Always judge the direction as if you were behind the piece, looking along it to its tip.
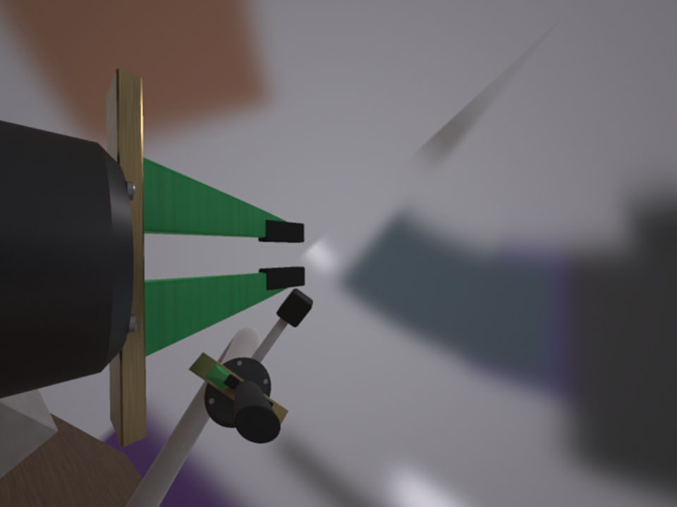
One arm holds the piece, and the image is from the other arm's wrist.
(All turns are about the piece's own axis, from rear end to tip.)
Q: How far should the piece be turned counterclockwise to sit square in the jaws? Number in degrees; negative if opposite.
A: 9
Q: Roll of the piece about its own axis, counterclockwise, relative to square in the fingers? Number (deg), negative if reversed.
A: -9
